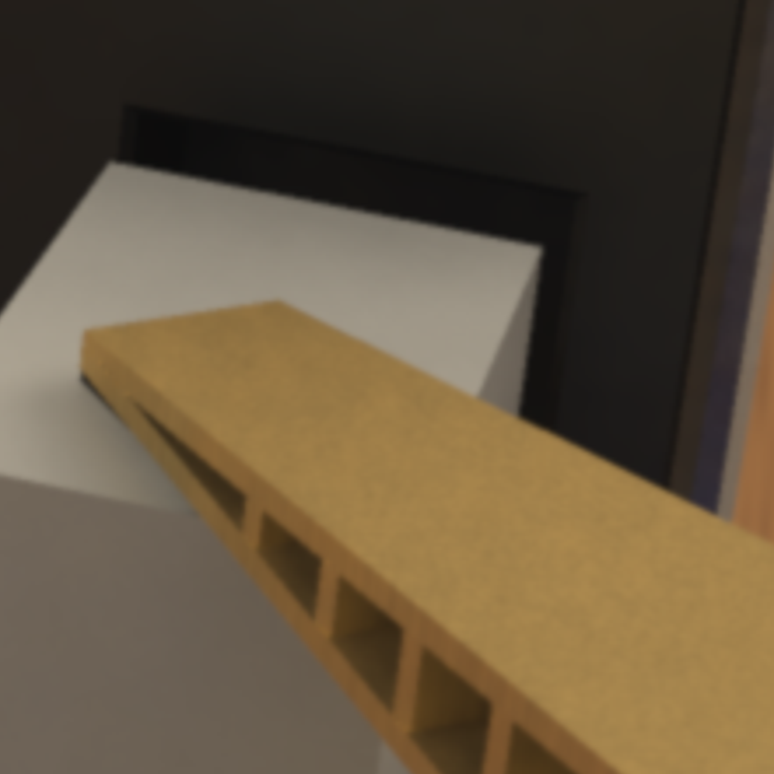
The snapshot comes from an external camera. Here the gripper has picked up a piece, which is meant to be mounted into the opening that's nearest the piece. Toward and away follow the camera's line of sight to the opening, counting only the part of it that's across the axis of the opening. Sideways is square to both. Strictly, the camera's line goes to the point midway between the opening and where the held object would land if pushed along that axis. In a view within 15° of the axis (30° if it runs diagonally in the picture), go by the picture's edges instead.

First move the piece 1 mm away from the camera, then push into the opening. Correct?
Yes. It's already straight, so go ahead.

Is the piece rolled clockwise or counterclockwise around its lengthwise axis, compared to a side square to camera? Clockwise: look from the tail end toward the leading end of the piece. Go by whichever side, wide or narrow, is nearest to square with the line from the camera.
Counterclockwise

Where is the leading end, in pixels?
x=299, y=402

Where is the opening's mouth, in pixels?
x=327, y=362

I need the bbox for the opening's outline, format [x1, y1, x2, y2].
[93, 117, 575, 603]

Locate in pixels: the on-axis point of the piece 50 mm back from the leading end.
x=126, y=732

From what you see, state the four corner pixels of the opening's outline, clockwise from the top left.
x=134, y=117, x=575, y=203, x=517, y=603, x=93, y=512

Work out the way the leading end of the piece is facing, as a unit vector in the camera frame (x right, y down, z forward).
[0.24, -0.31, 0.92]

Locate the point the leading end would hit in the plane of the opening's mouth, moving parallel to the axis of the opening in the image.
x=328, y=347
